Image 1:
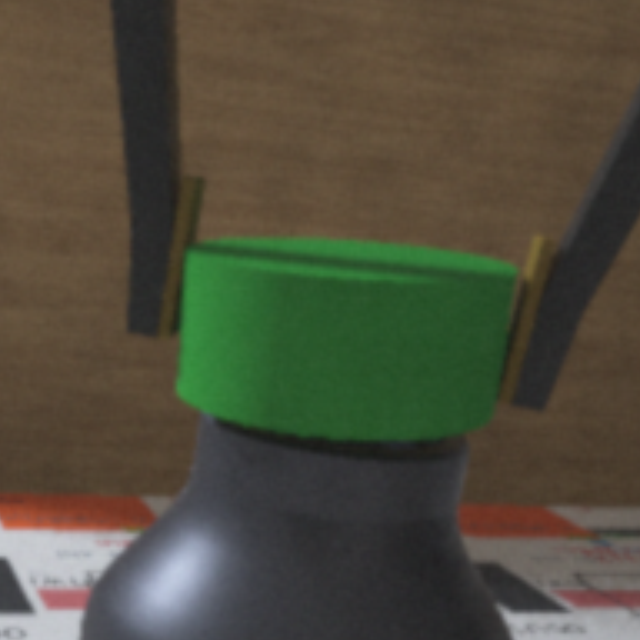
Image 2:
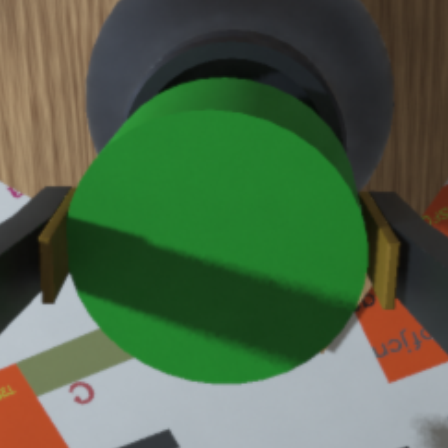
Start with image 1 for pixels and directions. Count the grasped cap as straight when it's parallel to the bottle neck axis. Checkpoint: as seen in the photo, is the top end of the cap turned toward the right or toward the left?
left
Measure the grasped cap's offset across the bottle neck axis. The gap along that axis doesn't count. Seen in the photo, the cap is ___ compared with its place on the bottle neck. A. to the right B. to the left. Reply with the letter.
B
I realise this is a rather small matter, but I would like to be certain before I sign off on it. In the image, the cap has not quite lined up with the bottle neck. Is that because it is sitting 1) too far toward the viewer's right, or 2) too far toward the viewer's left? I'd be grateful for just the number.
2
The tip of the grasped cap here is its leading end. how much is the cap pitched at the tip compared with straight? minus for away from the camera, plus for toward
-2°
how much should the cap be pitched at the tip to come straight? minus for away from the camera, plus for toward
+2°
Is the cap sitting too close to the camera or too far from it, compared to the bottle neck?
Too close
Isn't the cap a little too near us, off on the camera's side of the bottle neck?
Yes
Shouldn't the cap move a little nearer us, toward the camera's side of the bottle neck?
No
